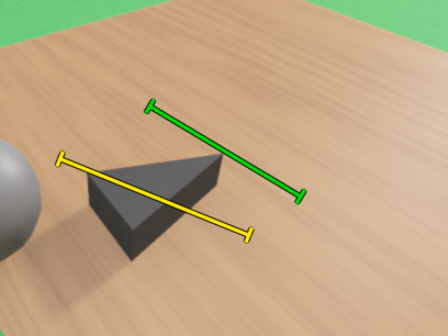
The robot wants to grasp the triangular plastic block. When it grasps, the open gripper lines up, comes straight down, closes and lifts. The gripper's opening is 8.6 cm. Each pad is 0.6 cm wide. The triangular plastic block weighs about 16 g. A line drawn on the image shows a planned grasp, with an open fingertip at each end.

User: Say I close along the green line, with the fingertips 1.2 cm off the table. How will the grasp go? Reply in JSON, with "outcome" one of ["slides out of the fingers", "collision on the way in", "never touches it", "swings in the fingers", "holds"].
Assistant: {"outcome": "never touches it"}
